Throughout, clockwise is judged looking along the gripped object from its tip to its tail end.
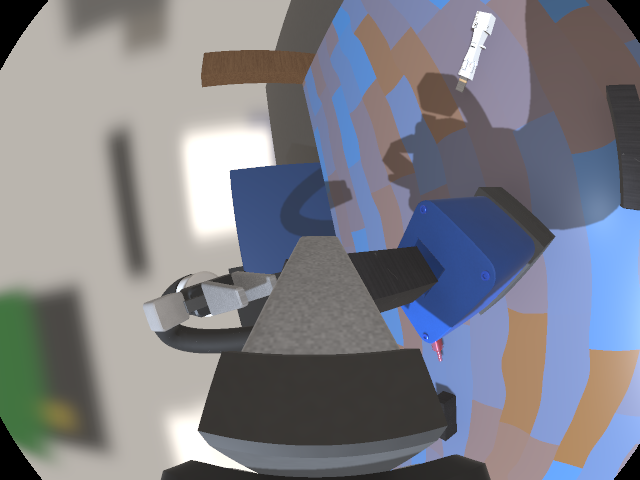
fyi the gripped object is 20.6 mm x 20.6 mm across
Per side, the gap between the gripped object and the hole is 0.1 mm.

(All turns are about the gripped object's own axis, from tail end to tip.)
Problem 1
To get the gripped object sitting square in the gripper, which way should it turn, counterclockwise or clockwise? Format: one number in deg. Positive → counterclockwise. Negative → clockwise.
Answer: -27

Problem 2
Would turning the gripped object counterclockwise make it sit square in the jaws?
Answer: No
